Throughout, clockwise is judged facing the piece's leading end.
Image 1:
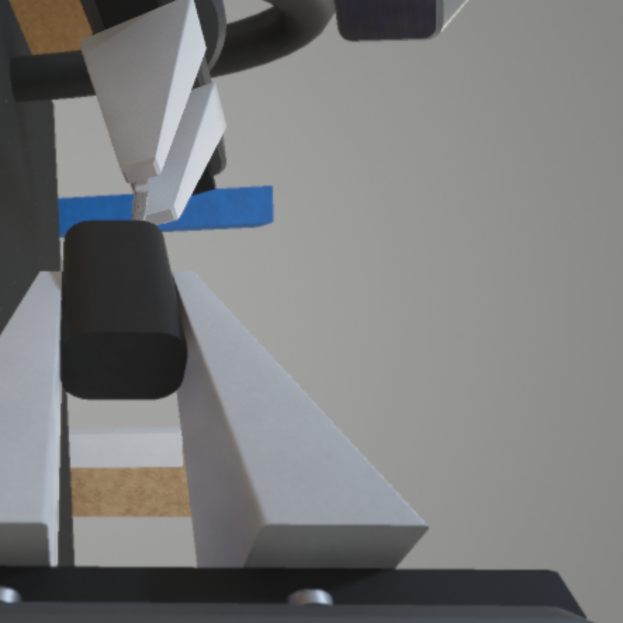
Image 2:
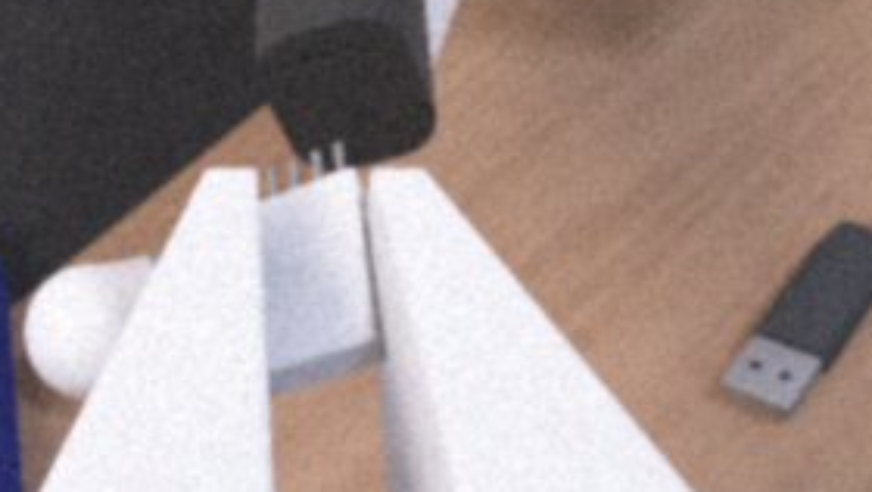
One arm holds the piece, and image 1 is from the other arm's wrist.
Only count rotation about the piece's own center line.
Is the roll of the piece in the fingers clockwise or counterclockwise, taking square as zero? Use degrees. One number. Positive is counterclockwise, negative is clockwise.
-25
